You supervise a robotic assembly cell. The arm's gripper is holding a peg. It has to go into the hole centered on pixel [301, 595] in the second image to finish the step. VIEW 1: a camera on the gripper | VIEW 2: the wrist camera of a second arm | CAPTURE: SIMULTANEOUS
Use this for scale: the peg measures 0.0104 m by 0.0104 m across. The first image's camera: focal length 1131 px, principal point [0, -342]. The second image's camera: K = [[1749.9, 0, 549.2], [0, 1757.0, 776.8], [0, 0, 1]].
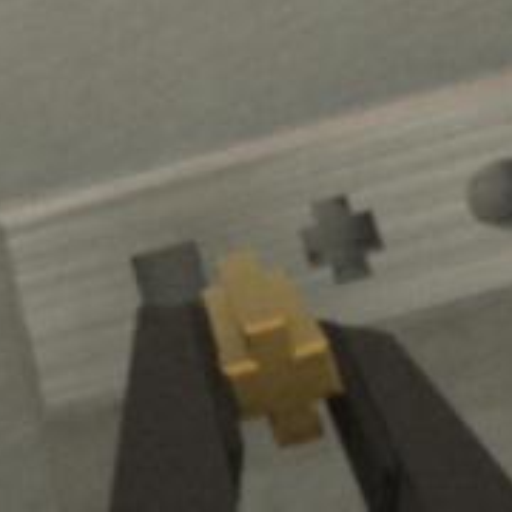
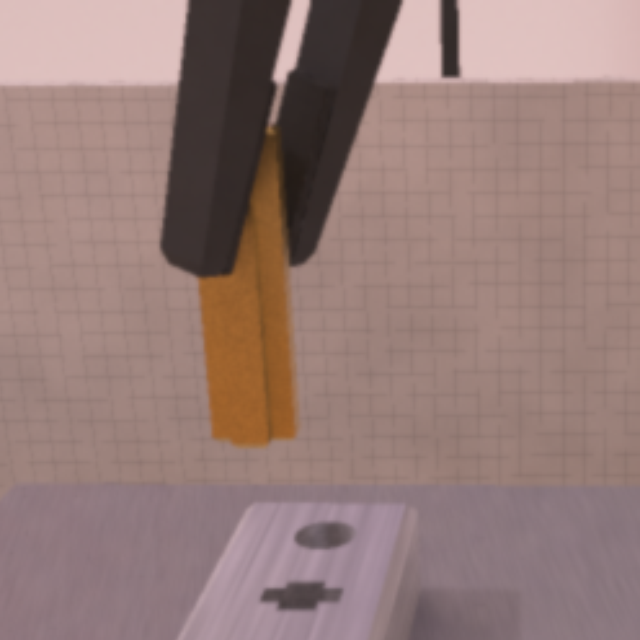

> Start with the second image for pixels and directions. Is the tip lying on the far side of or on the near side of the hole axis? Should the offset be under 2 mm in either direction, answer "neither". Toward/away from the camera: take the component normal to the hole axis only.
Near side
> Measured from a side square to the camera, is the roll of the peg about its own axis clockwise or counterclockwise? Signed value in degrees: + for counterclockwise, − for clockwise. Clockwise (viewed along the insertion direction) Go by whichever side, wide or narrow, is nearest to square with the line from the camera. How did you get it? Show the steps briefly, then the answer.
Across its tip, its midline runs from [220, 437] to [293, 437]
Square to the camera, that would run from [220, 439] to [293, 435]
So it's rolled about 10° clockwise
So: -10
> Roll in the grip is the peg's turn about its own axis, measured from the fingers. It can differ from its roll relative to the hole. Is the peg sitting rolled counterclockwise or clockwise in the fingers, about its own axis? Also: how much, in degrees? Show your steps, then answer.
Across its tip, its midline runs from [220, 437] to [293, 437]
Square in the fingers, that would run from [225, 433] to [289, 441]
So it's rolled about 21° counterclockwise
So: 21° counterclockwise
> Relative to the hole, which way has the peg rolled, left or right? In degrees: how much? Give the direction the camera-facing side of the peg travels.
1° right
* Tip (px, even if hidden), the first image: [247, 297]
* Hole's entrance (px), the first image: [341, 239]
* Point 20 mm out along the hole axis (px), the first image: [366, 265]
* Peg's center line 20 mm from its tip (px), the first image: [264, 338]
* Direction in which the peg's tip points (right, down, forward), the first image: [0.12, 0.31, 0.94]
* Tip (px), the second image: [257, 437]
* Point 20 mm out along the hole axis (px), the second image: [291, 457]
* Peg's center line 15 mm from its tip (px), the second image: [247, 316]
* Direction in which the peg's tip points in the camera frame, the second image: [0.00, 0.89, 0.45]
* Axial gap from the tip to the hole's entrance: 27.4 mm
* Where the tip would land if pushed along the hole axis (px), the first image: [230, 257]
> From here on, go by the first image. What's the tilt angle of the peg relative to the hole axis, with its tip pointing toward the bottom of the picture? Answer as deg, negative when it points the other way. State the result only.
0
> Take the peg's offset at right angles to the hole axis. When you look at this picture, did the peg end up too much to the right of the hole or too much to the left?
left
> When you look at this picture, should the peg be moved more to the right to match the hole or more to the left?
right
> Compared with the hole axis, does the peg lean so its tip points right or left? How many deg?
0°
